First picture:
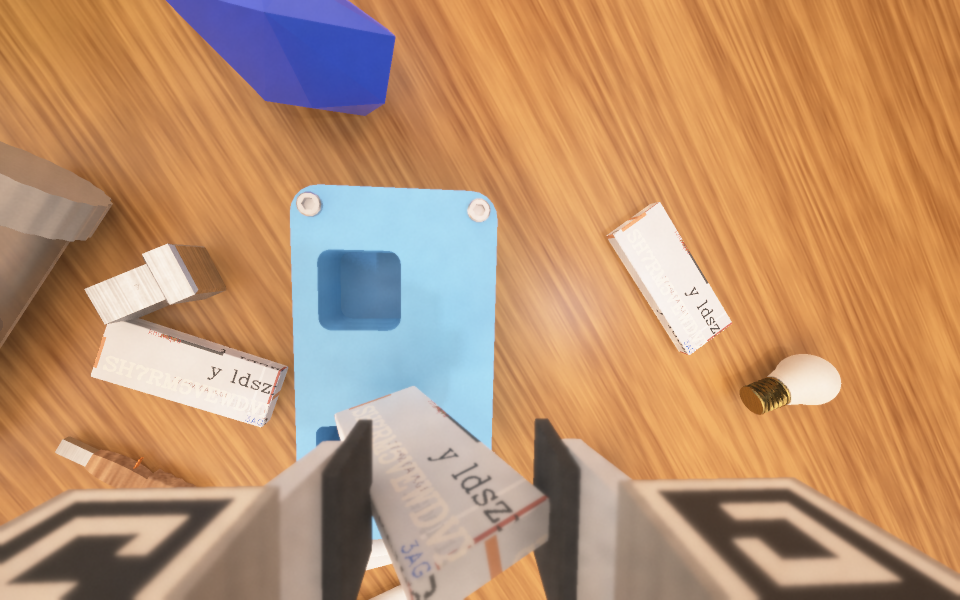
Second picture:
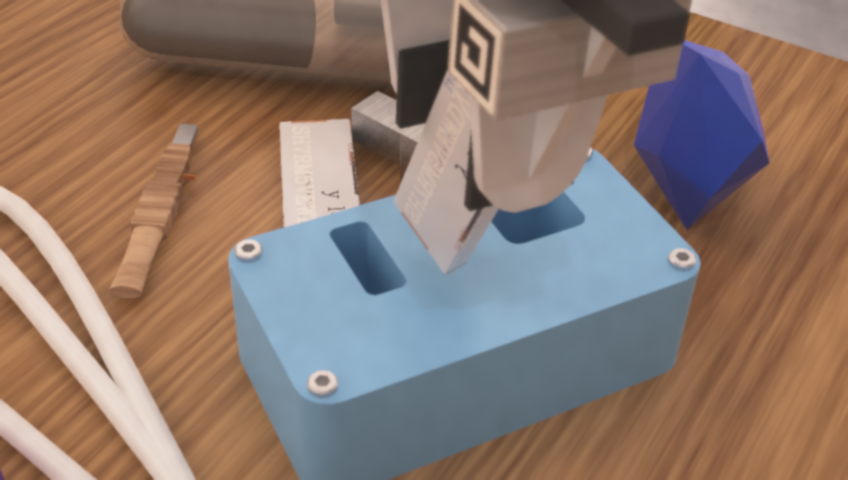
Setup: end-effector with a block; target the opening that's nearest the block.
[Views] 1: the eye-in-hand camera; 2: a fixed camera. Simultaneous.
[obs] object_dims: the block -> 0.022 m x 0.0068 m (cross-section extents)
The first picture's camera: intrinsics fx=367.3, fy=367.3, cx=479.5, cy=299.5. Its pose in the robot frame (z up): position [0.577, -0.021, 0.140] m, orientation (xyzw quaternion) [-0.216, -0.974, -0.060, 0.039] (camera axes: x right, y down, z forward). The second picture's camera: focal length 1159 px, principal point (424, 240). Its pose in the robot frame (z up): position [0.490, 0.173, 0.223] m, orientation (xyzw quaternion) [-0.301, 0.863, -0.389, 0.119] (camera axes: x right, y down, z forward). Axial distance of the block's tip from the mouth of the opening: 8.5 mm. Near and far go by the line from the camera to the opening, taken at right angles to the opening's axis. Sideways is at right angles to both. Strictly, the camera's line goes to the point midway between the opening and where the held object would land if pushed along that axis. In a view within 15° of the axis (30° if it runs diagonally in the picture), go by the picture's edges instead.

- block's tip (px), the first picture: (378, 409)
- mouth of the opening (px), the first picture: (361, 442)
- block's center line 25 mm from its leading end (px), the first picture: (410, 451)
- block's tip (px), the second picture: (429, 231)
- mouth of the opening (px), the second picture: (367, 257)
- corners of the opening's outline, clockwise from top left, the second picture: (326, 230), (365, 219), (409, 284), (369, 297)
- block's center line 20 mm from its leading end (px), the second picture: (449, 192)
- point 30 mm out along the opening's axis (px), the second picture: (366, 158)
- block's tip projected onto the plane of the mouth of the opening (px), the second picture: (428, 258)
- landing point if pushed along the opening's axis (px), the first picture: (383, 398)
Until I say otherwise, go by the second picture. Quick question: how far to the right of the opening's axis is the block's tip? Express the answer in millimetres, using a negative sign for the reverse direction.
14.8
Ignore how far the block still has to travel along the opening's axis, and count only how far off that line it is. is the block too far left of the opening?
no
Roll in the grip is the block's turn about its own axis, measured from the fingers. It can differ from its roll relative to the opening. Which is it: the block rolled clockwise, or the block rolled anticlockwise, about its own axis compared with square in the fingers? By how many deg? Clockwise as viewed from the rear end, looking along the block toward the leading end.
anticlockwise, 11°
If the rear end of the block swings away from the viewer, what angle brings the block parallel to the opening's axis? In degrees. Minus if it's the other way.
22
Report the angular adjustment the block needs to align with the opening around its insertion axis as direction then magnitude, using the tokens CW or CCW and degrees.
CW 11
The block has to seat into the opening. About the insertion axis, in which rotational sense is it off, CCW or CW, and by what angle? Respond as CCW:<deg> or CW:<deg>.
CCW:11
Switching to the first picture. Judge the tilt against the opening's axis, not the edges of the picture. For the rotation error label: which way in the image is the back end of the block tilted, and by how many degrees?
Right, 22°
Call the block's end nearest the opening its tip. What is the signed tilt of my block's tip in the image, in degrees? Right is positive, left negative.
-22°
